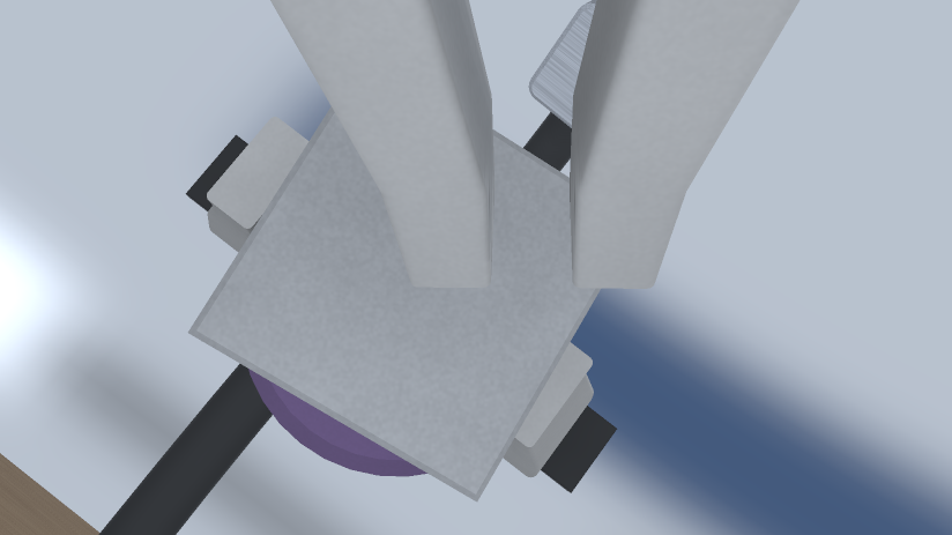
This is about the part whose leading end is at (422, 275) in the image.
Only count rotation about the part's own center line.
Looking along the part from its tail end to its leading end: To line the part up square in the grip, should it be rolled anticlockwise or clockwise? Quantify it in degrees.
7° anticlockwise
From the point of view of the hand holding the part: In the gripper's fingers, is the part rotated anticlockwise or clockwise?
clockwise
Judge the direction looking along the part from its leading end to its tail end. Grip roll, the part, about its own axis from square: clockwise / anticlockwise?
anticlockwise
